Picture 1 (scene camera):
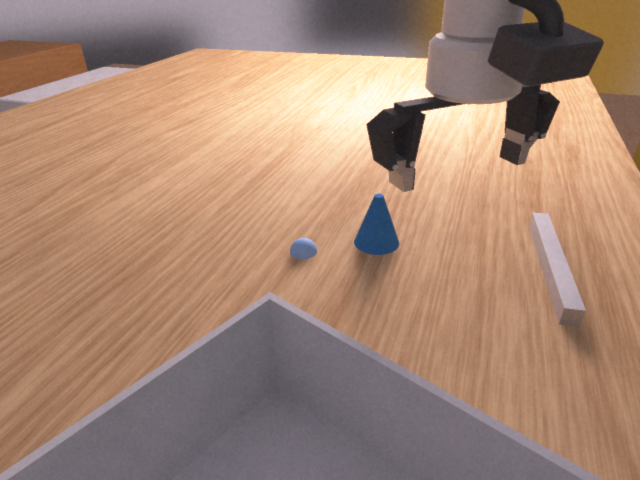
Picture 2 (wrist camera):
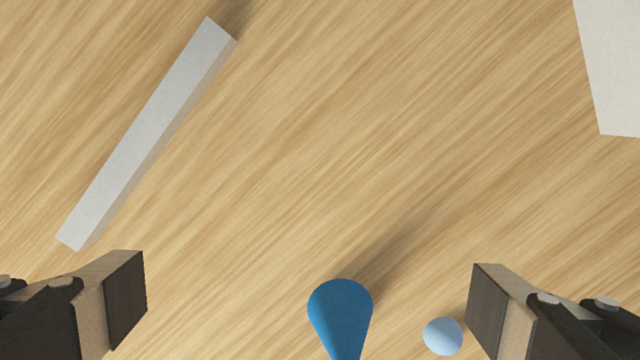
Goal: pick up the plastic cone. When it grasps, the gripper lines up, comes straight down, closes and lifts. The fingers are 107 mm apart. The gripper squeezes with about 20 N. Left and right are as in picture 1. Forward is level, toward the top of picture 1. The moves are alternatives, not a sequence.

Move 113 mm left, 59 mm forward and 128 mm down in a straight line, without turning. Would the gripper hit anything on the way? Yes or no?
Yes

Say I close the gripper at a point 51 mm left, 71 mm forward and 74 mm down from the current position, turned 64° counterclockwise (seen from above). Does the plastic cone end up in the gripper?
Yes

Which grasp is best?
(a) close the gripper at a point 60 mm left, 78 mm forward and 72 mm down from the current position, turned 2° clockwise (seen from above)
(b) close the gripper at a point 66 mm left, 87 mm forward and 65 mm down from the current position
(a)
